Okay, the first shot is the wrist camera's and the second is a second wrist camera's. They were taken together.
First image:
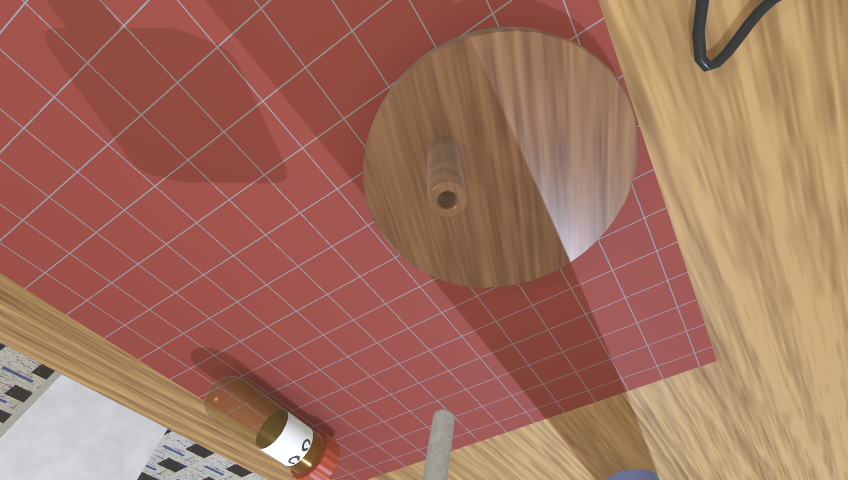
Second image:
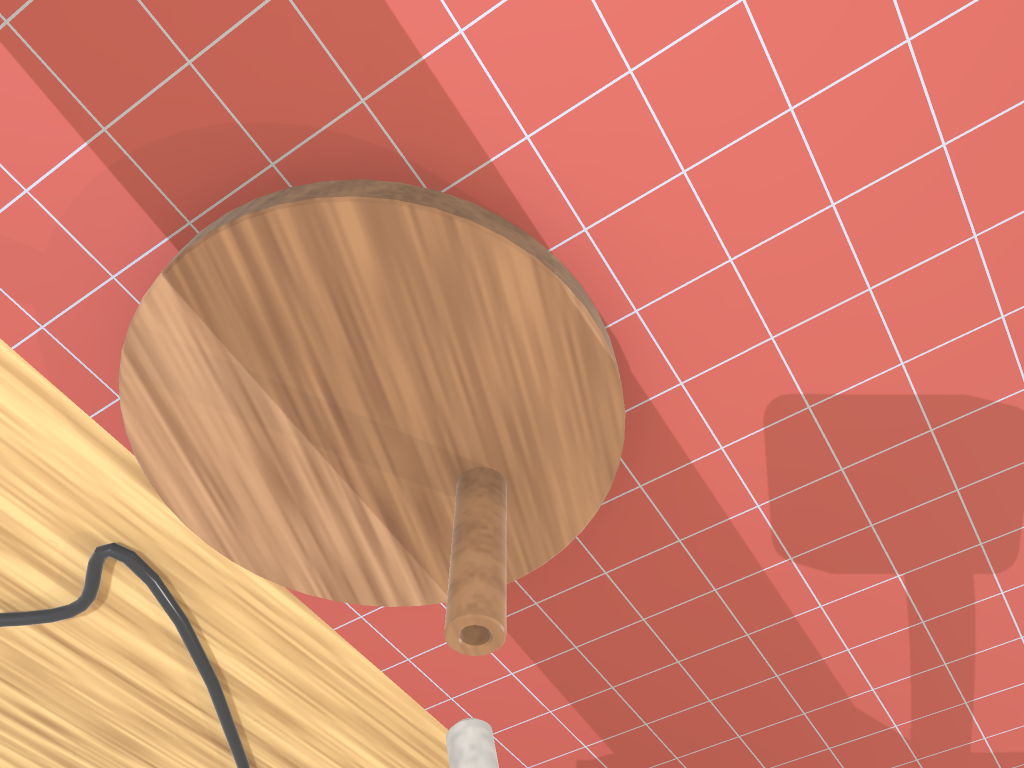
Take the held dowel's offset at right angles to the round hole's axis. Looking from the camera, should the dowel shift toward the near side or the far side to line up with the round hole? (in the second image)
Far side

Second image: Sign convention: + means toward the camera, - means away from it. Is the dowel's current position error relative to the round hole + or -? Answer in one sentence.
The error is +.

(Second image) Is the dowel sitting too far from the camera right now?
No

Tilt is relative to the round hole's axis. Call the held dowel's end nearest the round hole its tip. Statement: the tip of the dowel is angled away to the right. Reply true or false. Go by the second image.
false
